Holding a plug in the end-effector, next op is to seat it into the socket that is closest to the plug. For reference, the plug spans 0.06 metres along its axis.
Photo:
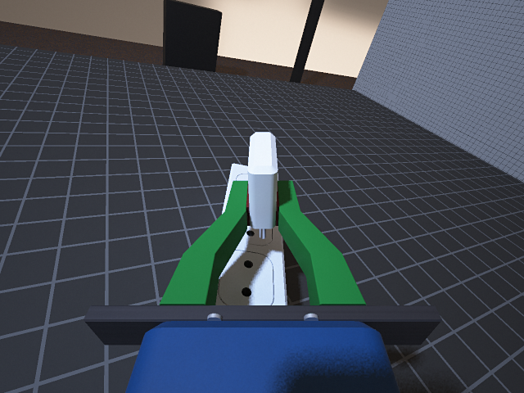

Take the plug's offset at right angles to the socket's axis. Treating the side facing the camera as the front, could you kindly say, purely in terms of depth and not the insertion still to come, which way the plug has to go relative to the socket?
Toward the back
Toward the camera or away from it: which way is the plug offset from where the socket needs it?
Toward
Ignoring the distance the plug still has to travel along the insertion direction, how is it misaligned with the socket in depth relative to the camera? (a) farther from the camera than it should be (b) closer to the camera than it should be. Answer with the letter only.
b
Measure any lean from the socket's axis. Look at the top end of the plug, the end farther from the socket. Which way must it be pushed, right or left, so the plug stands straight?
Right
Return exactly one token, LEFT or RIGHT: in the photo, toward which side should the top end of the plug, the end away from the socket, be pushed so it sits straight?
RIGHT
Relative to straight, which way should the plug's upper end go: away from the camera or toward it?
Its upper end should go away from the camera.
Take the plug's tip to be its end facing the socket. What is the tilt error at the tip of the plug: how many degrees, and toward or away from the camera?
5° away from the camera
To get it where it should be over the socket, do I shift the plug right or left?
left
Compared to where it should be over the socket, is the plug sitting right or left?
right
